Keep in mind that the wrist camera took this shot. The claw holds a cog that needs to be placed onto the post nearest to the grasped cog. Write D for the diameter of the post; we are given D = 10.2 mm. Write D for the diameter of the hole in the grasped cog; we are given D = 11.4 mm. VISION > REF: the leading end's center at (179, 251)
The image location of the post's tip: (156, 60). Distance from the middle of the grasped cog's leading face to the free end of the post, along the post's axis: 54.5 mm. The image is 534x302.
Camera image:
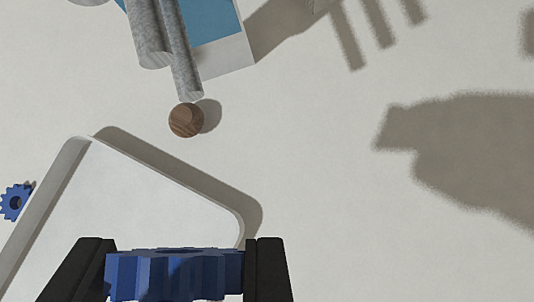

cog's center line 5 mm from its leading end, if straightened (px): (184, 273)
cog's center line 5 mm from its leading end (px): (178, 274)
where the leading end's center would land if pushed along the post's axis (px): (129, 46)
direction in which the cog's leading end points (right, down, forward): [0.00, -0.98, 0.22]
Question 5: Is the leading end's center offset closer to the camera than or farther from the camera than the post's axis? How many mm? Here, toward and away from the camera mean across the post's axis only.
9.9 mm closer
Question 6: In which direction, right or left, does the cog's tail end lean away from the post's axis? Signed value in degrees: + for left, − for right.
17
